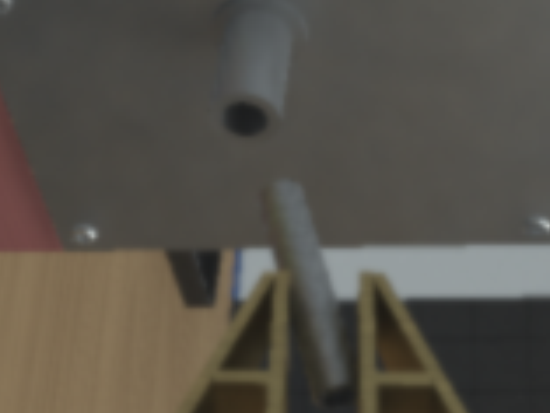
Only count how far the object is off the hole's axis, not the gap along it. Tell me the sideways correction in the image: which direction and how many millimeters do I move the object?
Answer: Left, 6 mm

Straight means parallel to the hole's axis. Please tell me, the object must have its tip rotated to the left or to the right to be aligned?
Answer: To the right.

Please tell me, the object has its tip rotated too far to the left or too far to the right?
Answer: Too far to the left.

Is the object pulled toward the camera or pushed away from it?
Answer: pushed
